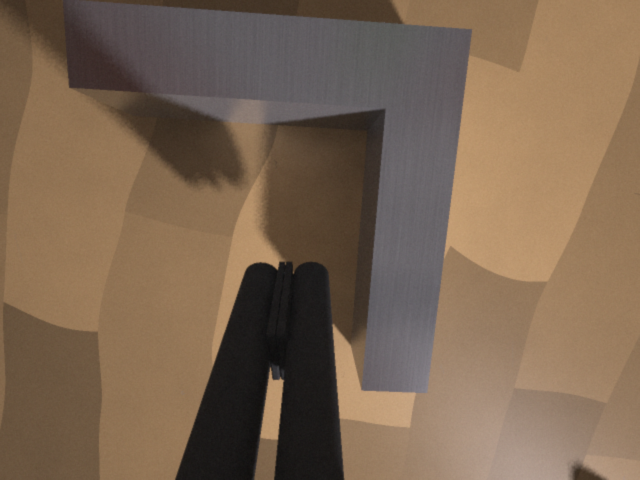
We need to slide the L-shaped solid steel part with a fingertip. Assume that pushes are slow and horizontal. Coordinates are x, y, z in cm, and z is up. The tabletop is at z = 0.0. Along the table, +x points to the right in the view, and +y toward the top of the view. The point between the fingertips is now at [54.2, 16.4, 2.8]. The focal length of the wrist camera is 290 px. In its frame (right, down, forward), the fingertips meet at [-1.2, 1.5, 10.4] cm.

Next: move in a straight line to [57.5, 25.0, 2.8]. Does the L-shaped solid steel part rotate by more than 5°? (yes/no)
no

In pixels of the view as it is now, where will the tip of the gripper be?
[386, 18]

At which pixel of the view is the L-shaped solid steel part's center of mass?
[332, 160]

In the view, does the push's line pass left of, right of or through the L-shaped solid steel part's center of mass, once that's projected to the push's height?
Through it
